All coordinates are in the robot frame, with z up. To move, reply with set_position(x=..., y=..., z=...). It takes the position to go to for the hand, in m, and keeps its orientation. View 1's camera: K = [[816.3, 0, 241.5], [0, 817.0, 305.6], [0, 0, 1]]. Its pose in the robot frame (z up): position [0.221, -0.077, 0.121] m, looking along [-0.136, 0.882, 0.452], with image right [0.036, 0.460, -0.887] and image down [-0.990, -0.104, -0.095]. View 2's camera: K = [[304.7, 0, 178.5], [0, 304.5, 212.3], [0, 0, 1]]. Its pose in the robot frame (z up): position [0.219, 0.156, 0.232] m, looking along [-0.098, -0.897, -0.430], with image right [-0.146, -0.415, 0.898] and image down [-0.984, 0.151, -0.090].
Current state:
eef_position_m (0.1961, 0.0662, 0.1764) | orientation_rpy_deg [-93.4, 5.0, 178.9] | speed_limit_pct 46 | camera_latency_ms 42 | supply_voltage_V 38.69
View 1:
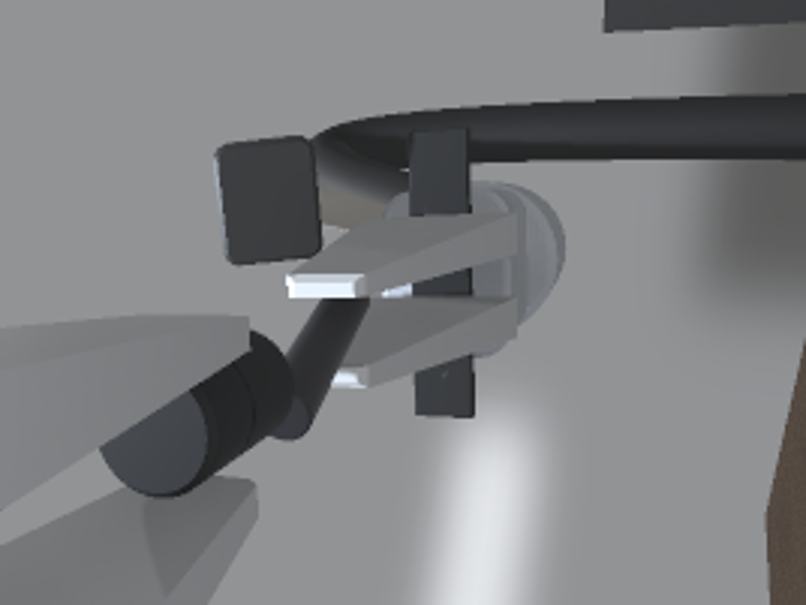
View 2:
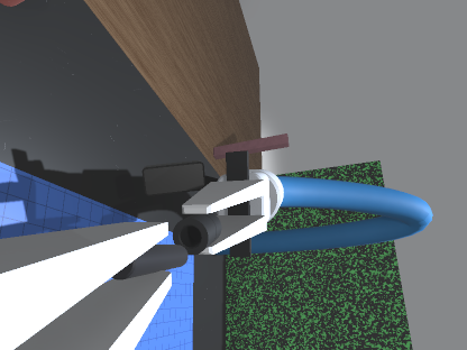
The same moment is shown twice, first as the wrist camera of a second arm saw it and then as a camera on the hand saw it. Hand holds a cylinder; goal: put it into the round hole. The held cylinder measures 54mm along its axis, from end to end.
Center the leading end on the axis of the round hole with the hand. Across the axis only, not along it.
set_position(x=0.2026, y=0.0659, z=0.1800)
